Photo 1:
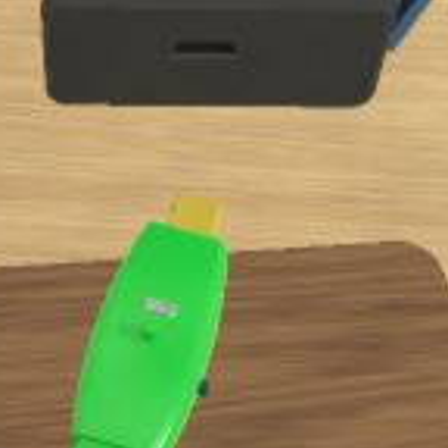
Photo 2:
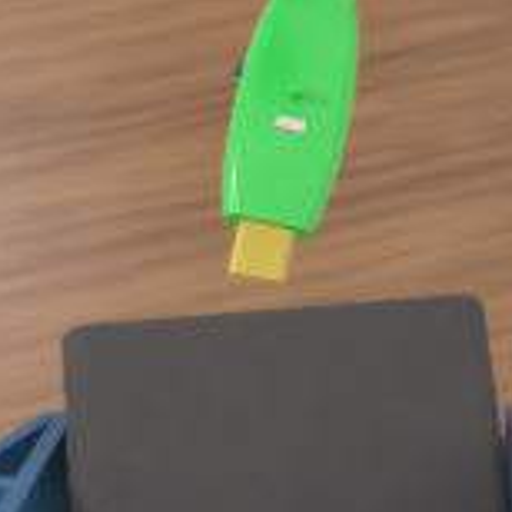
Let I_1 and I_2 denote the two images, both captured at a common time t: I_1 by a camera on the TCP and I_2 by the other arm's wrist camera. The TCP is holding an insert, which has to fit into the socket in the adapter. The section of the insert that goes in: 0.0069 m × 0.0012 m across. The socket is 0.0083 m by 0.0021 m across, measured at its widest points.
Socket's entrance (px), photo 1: x=204, y=50
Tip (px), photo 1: x=199, y=200
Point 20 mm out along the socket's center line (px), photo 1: x=209, y=184
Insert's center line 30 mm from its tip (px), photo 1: x=133, y=399
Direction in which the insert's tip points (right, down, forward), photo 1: [0.30, -0.81, 0.50]
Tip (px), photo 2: x=256, y=278
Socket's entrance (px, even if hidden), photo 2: x=285, y=321
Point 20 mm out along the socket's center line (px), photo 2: x=267, y=140
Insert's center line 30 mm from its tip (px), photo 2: x=304, y=54
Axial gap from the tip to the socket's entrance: 9.0 mm
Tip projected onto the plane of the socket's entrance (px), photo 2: x=263, y=352
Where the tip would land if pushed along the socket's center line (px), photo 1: x=197, y=145
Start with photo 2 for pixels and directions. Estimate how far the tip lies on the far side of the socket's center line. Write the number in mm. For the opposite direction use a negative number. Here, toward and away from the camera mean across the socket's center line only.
19.0
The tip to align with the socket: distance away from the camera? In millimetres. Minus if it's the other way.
-19.0
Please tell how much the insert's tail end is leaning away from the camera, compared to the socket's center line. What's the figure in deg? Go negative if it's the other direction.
3
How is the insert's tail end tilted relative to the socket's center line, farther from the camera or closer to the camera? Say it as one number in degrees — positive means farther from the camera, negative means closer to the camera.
3
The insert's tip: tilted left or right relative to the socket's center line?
Left
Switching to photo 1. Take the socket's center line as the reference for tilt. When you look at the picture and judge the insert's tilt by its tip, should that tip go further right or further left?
The tip should go further left.
